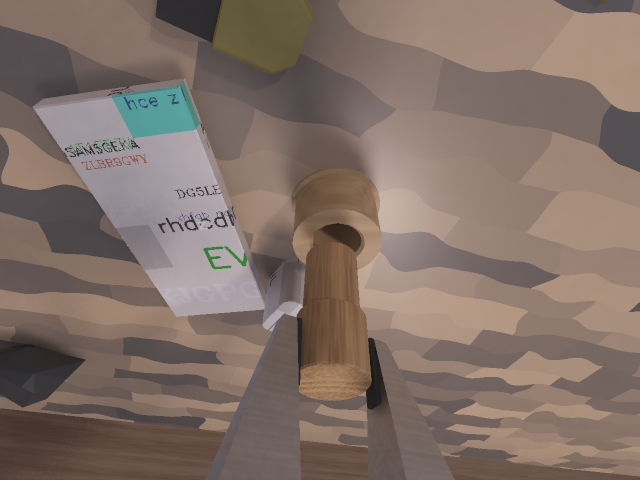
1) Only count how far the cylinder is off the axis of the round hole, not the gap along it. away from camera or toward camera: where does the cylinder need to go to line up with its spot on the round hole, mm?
away from camera, 1.6 mm

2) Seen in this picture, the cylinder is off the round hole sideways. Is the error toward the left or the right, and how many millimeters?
Toward the left, 2.5 mm
